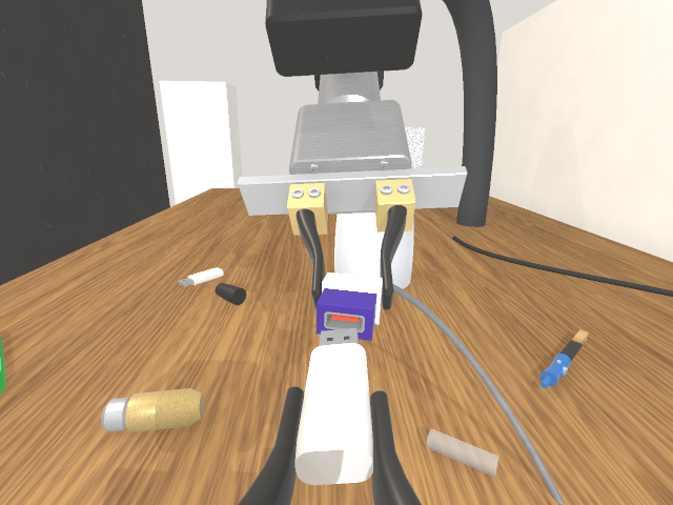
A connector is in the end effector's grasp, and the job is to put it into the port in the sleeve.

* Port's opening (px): (344, 322)
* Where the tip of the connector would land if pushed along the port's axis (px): (342, 326)
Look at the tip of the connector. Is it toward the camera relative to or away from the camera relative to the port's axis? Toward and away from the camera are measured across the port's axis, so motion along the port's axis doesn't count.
Away
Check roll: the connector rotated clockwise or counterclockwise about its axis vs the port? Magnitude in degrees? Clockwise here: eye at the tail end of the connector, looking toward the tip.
Counterclockwise, 9°
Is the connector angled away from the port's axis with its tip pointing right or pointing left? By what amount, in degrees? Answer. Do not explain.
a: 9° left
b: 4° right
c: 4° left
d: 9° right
a
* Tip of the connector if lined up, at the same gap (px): (341, 330)
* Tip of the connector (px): (339, 335)
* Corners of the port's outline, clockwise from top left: (326, 313), (362, 317), (361, 330), (326, 326)
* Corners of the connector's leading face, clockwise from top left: (320, 330), (357, 327), (358, 339), (322, 342)
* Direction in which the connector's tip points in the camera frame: [0.03, -0.31, 0.95]
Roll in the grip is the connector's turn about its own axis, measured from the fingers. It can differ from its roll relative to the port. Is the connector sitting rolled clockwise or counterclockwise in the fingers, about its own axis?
Counterclockwise
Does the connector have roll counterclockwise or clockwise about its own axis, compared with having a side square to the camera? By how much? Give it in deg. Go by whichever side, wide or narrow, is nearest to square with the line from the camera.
Counterclockwise, 9°
